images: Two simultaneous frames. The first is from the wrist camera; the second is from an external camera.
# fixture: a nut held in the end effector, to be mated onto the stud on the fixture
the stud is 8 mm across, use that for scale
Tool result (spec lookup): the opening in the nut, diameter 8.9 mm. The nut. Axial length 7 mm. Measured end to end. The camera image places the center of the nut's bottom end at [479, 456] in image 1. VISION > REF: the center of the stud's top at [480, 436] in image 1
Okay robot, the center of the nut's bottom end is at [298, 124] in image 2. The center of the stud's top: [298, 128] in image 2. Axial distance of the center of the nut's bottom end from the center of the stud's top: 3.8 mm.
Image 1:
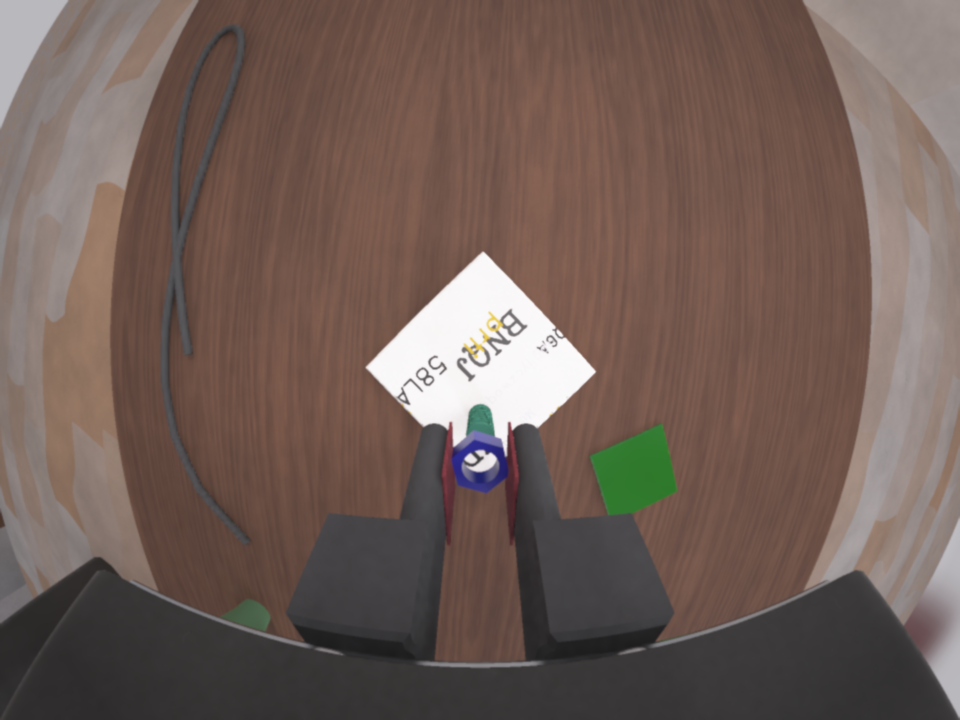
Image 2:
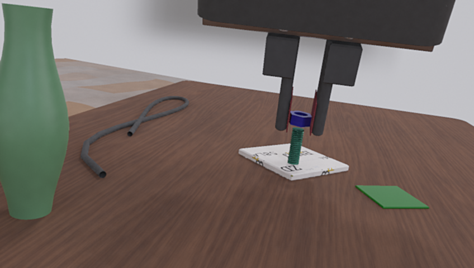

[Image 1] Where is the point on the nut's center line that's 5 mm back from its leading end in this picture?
[480, 464]
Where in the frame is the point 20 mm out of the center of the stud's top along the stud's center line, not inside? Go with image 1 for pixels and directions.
[480, 464]
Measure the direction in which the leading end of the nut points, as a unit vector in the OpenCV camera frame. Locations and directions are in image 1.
[-0.04, -0.14, 0.99]
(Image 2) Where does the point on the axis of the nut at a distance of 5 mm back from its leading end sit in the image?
[300, 116]
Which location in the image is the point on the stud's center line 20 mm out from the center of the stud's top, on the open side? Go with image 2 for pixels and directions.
[303, 98]
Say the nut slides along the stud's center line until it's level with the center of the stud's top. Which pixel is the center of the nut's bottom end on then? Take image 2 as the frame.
[298, 130]
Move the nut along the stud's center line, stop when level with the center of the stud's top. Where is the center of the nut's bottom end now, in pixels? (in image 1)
[479, 451]
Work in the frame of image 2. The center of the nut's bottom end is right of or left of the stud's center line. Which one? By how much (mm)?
0.0 mm
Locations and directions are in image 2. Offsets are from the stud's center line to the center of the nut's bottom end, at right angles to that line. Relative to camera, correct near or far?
Far
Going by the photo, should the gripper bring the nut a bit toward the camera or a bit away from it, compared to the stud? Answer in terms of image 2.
A bit away from the camera, 4.1 mm.
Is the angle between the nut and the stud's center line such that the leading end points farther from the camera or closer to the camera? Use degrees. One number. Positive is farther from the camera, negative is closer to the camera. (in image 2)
3
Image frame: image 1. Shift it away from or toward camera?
Toward
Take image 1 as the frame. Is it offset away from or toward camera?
Away
